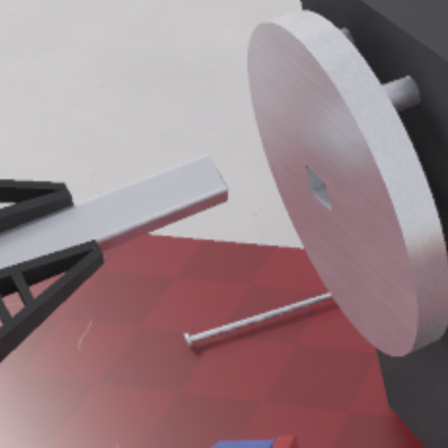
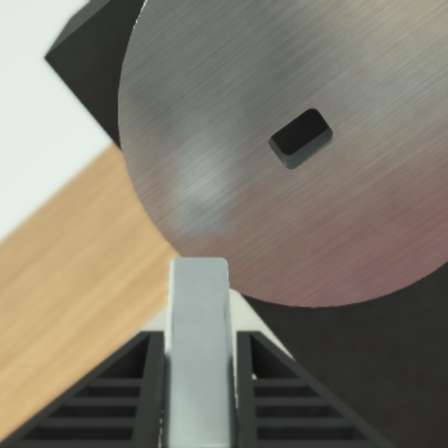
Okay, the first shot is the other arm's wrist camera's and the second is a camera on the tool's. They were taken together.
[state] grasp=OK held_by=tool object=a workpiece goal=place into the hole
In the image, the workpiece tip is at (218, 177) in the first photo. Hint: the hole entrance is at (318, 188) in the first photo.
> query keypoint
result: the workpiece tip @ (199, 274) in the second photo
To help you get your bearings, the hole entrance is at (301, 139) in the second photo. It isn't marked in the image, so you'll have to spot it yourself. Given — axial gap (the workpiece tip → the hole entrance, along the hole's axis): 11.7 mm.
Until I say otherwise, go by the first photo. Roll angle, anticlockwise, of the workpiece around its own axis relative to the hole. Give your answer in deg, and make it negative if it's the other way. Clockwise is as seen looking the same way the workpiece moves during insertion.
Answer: -37

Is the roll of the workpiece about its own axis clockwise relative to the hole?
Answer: yes

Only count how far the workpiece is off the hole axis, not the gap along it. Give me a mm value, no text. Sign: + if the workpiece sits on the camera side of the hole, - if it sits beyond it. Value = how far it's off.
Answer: -22.9

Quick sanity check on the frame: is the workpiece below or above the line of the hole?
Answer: Above

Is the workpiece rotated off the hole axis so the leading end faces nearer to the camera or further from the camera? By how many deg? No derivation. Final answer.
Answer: nearer, 1°

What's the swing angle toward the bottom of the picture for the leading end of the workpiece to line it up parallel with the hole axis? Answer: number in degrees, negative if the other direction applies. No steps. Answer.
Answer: 1

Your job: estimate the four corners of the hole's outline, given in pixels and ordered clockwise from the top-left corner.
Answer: (304, 162), (325, 183), (332, 213), (311, 192)

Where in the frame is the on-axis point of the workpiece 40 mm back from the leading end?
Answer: (24, 253)

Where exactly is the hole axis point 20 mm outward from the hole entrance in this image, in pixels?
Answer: (221, 225)

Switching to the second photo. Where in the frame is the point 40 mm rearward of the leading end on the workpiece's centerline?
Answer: (199, 422)

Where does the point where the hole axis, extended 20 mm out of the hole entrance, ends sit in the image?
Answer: (312, 183)

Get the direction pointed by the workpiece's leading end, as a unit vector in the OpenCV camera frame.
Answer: [-0.02, -0.55, 0.83]

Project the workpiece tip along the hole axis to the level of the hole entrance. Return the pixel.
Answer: (200, 244)

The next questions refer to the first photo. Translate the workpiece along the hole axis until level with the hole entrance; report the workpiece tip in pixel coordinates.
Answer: (271, 158)
